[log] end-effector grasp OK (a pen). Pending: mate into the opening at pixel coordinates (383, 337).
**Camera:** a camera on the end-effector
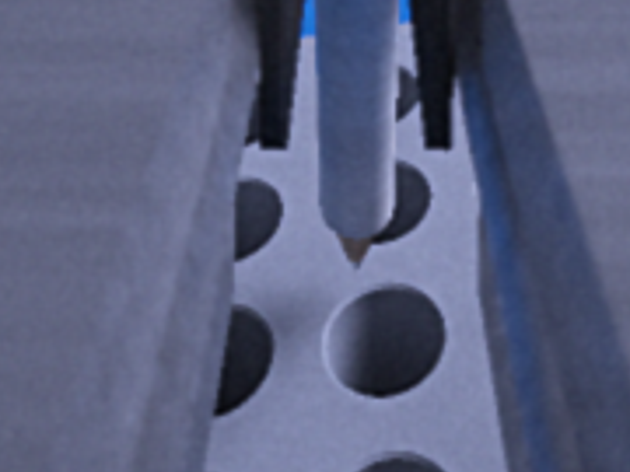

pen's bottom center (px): (356,267)
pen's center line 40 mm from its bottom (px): (356,49)
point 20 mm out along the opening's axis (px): (358,216)
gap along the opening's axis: 4.1 mm
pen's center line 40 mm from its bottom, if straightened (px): (301,13)
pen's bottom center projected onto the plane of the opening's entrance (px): (360,289)
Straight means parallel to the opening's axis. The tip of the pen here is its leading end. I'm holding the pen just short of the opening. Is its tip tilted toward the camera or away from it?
Away from the camera.
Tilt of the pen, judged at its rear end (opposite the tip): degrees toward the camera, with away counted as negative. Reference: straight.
11°
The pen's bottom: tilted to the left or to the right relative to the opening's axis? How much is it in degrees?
left, 7 deg
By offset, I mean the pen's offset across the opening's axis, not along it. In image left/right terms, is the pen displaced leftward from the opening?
Yes
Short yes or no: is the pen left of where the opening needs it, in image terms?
Yes
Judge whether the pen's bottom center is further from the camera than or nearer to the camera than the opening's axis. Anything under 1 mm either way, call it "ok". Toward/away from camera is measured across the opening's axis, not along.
further
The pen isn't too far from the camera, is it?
Yes, it is.
